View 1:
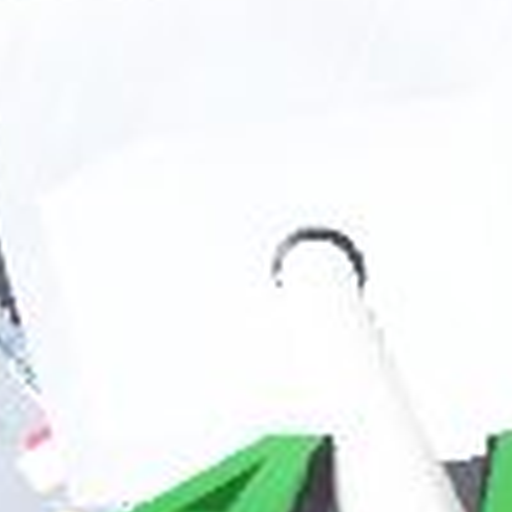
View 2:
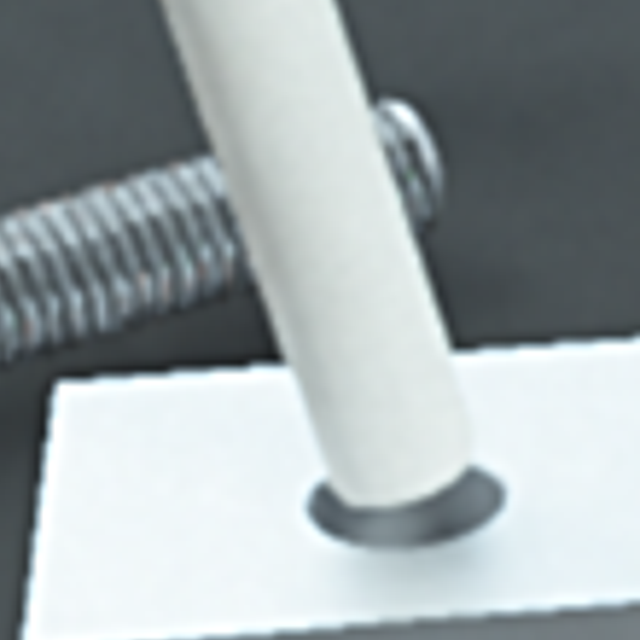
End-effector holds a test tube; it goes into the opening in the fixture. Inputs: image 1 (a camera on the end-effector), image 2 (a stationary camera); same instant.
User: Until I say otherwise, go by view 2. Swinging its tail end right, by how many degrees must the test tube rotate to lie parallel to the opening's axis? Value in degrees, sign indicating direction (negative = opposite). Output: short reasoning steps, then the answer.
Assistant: Tip at (407, 470)
20 mm back along its center line: (303, 165)
If it were straight, that would be at (386, 155)
The difference has a component of 82.9 px left
At about 17.89 px/mm, that's 82.9 / 17.89 = 4.6 mm
Its tail end leans asin(4.6 / 20) = 13° that way, so its tip points right
Final answer: 13
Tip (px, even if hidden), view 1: (316, 274)
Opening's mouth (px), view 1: (319, 272)
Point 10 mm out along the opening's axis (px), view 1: (306, 291)
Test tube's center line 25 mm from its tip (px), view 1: (334, 326)
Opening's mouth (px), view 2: (407, 499)
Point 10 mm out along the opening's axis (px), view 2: (396, 344)
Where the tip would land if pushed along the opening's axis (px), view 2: (409, 500)
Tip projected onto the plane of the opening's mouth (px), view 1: (318, 271)
